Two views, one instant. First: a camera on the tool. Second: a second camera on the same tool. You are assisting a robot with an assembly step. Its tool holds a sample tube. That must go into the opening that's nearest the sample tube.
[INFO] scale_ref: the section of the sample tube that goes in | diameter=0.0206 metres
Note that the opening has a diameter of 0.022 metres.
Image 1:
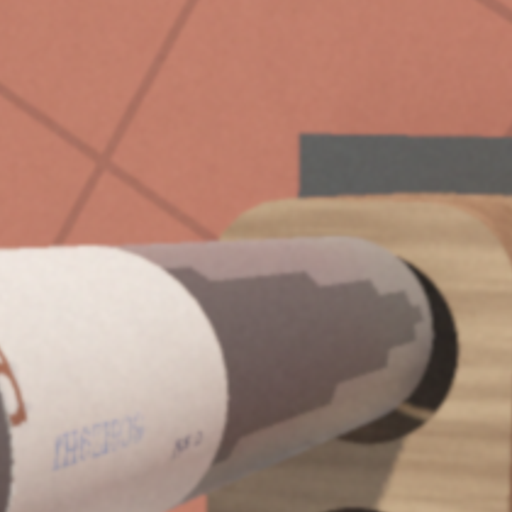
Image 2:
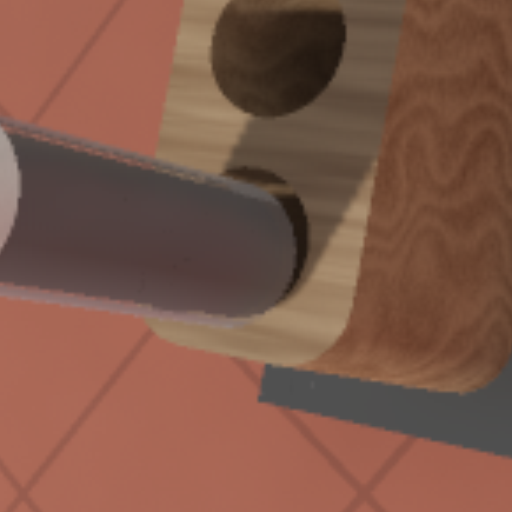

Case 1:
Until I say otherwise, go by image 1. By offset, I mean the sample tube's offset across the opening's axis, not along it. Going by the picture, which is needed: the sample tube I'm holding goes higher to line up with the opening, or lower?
lower

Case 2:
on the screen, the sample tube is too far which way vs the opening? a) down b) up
b

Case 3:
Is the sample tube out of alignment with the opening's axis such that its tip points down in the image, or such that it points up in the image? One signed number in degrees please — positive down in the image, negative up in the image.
1

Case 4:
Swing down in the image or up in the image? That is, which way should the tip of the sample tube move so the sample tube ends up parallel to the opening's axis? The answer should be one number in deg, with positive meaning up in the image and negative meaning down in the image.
1

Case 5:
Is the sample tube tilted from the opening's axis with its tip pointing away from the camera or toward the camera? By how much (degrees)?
0°

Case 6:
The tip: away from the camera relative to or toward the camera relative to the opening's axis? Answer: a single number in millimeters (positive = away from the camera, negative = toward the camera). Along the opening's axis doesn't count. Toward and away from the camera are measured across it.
0.5

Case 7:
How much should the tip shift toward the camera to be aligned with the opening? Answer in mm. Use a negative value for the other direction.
0.5
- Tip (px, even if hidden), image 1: (343, 330)
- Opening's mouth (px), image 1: (364, 348)
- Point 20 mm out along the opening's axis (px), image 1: (309, 368)
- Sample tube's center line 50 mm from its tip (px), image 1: (164, 372)
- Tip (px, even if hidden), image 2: (233, 255)
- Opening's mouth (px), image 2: (240, 242)
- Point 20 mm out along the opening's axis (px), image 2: (165, 221)
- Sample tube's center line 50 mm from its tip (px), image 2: (17, 210)
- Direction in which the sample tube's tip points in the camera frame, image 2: [0.63, 0.15, 0.76]
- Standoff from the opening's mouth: 3.4 mm
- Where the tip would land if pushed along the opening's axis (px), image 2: (246, 258)
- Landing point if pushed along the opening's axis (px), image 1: (352, 328)

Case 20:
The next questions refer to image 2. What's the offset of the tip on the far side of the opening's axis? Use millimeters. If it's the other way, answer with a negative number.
-1.6

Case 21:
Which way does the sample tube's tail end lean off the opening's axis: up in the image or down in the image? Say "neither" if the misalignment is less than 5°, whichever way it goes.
neither
